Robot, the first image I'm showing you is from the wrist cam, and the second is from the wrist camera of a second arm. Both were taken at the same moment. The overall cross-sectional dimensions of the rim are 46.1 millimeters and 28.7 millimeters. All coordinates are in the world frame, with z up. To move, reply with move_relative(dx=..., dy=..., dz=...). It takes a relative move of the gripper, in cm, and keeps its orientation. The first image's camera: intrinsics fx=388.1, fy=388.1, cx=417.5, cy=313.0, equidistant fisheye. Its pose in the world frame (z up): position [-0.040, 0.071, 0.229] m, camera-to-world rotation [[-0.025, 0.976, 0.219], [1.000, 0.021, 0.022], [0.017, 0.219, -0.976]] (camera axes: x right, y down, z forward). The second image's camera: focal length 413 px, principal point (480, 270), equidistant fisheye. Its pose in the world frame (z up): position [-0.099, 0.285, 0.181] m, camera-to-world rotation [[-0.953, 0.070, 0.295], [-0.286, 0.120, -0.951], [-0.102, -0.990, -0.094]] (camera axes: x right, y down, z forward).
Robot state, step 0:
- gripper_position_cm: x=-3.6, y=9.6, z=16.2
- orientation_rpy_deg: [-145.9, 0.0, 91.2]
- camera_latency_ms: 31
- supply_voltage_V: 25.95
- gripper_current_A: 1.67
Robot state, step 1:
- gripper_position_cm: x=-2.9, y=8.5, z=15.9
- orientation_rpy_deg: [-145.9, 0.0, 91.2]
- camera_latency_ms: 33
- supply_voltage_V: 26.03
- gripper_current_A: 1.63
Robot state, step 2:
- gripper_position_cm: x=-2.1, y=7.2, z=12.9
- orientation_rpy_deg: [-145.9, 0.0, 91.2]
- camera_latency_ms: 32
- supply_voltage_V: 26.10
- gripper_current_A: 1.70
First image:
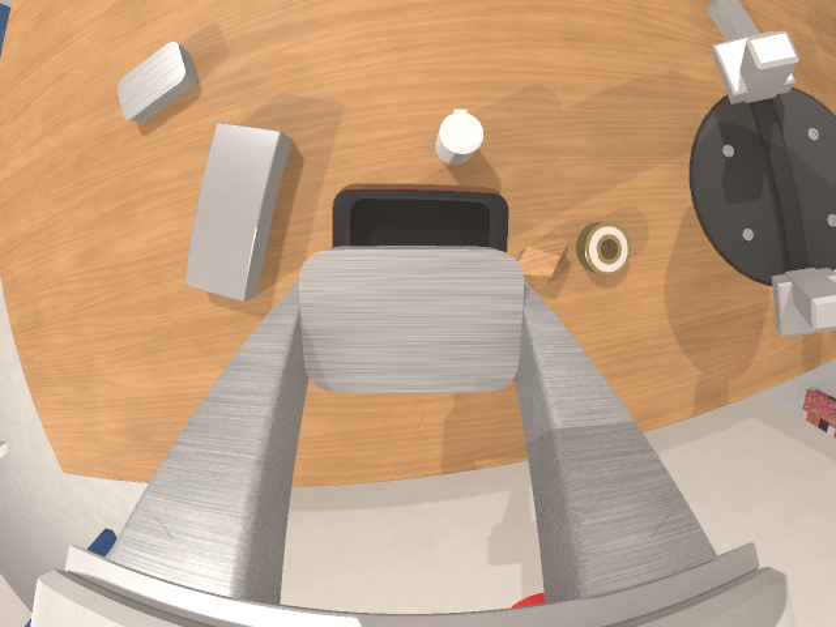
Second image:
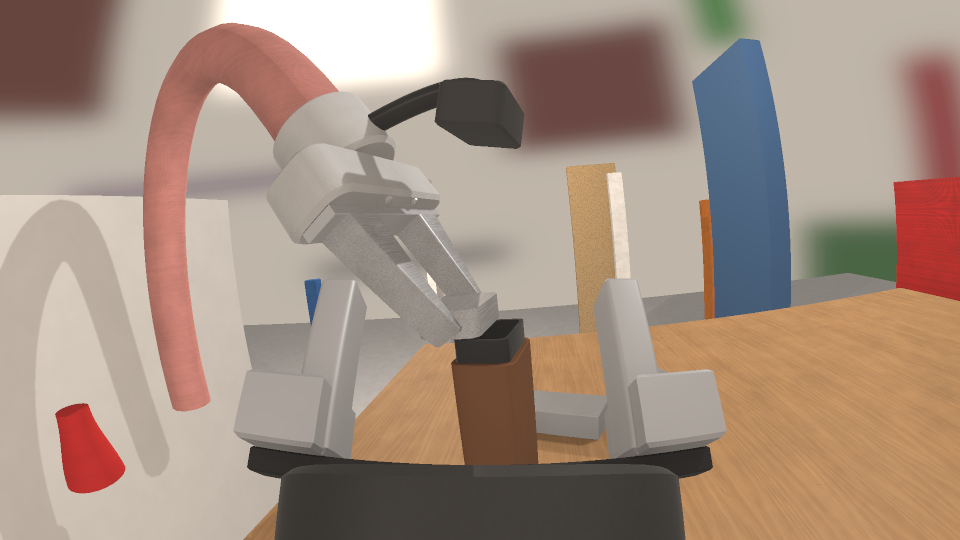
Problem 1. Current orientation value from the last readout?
[-145.9, 0.0, 91.2]

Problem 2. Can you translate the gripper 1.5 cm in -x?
move_relative(dx=-1.5, dy=0.0, dz=0.0)

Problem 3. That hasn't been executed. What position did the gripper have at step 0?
x=-3.6, y=9.6, z=16.2
